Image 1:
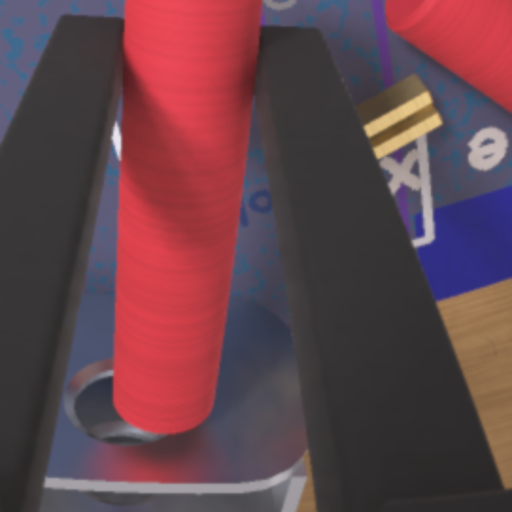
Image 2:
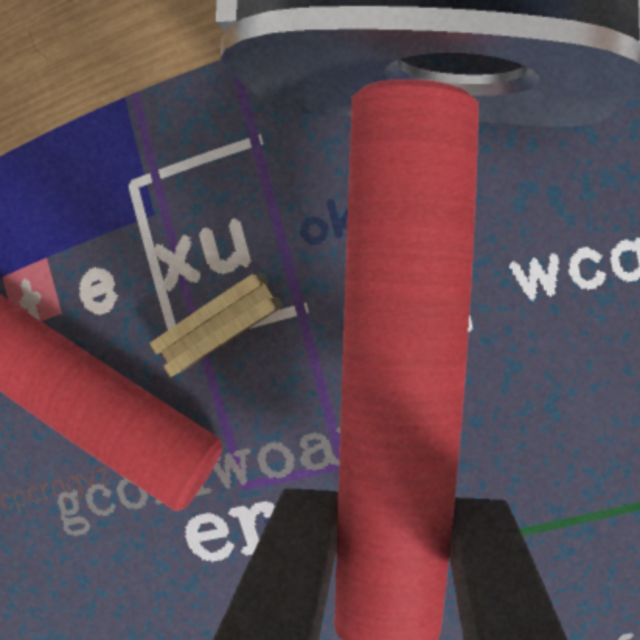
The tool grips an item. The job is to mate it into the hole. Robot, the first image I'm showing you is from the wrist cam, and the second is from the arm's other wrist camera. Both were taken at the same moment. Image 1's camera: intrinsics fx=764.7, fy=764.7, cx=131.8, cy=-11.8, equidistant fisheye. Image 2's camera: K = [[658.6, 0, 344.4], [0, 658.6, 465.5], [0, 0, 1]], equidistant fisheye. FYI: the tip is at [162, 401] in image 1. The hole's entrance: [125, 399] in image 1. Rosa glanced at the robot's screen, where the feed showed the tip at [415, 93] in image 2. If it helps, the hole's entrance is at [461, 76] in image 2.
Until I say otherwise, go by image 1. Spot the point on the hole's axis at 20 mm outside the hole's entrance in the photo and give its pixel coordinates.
[128, 331]
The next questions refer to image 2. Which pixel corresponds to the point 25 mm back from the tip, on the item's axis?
[409, 247]
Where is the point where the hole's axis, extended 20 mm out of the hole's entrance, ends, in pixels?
[458, 192]
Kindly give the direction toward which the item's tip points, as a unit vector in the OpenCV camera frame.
[0.03, -0.95, -0.30]
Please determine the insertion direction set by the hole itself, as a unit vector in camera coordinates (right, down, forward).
[0.03, -0.95, -0.30]
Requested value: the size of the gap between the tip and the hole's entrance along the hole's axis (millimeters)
4.6
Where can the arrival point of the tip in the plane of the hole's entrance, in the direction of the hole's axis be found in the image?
[416, 66]
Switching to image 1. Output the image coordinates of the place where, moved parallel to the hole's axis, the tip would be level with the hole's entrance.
[161, 415]
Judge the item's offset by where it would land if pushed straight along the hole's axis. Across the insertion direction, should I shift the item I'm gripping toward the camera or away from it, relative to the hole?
I should shift it away from the camera.
